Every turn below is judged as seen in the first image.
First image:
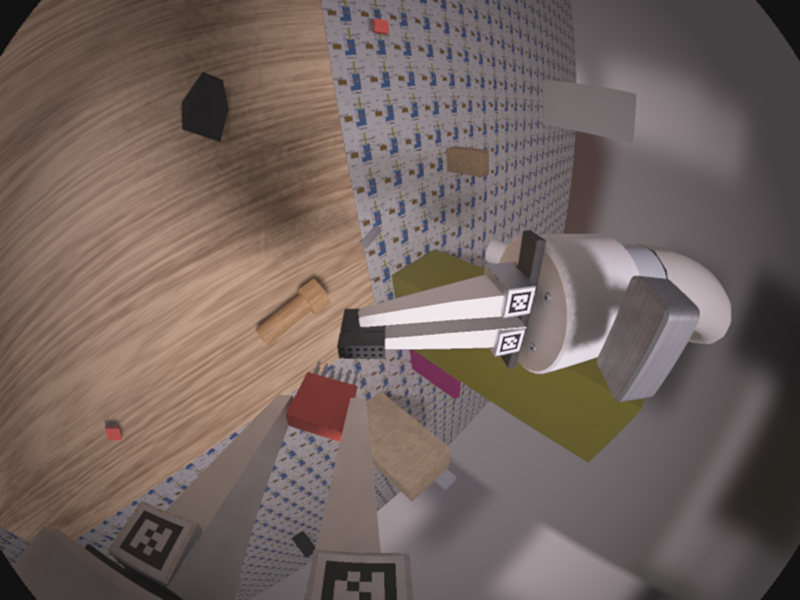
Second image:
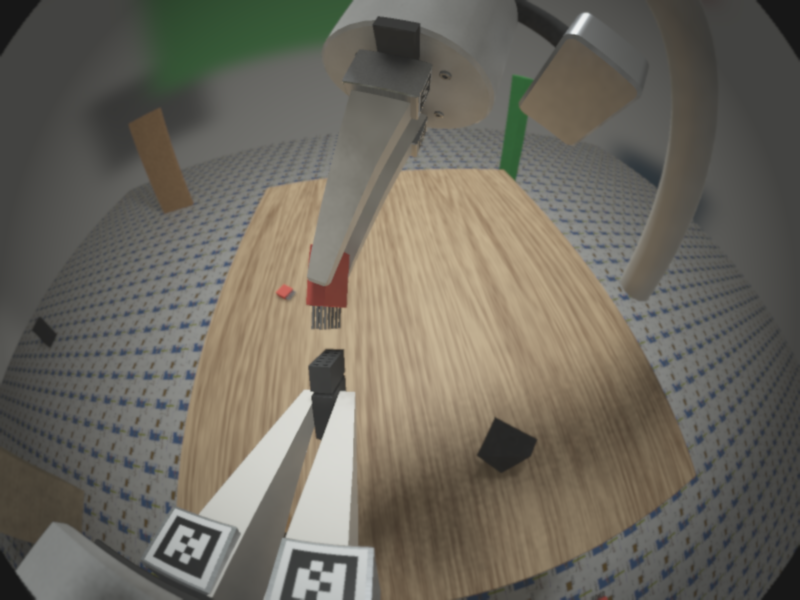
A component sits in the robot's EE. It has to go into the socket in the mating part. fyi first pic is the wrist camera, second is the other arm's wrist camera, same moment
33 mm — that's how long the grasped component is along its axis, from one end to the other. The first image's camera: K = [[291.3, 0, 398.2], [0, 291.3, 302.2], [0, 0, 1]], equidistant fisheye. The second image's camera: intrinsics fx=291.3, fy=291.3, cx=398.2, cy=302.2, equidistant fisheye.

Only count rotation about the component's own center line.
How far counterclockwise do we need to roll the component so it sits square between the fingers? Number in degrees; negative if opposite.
+10
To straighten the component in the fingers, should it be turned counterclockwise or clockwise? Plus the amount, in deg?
counterclockwise, 10 degrees
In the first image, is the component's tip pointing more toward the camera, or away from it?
away
